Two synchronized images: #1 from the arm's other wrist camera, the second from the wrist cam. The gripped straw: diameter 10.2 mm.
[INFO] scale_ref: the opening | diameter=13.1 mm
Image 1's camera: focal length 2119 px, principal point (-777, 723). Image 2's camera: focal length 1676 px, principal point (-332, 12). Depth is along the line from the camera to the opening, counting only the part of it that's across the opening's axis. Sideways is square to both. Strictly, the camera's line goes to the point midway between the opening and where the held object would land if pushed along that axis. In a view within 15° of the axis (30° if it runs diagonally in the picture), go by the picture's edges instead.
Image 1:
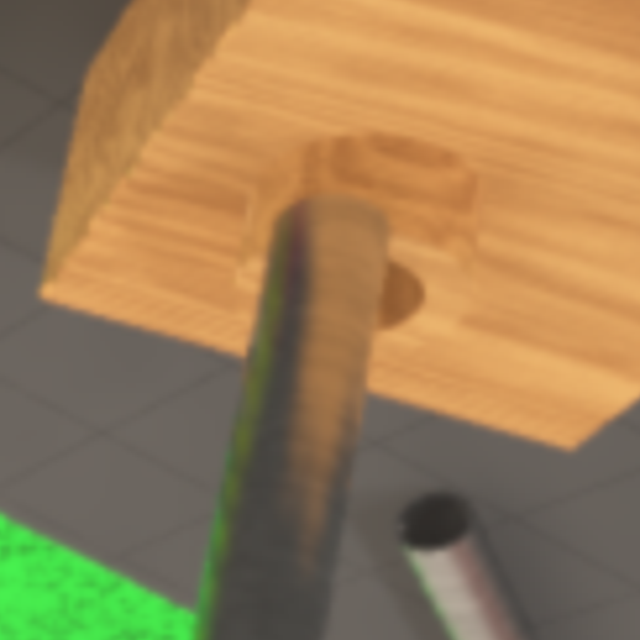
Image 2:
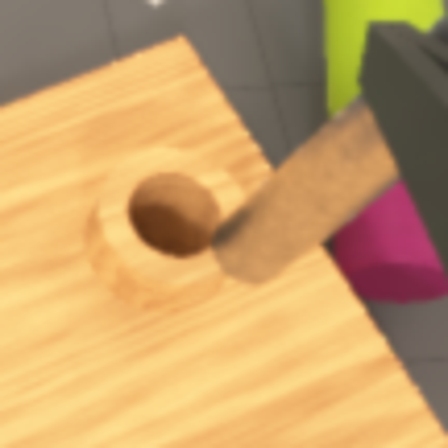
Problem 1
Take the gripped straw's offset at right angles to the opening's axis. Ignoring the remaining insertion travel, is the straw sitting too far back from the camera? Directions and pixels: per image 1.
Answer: No.
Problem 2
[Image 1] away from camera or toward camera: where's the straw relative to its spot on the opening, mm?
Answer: toward camera, 10.4 mm
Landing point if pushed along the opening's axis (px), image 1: (331, 227)
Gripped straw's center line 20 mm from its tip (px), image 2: (305, 201)
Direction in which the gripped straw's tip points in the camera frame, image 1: [0.35, -0.83, 0.43]
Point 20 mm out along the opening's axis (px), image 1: (322, 467)
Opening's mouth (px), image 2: (174, 214)
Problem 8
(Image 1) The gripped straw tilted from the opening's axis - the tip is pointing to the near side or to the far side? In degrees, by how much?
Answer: 6° to the far side
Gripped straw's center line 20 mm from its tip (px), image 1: (301, 395)
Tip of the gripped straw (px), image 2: (248, 249)
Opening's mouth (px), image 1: (349, 295)
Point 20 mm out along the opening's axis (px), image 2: (209, 154)
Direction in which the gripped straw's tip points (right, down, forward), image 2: [-0.05, 0.44, 0.90]
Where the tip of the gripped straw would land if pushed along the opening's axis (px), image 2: (247, 251)
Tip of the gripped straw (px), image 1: (330, 233)
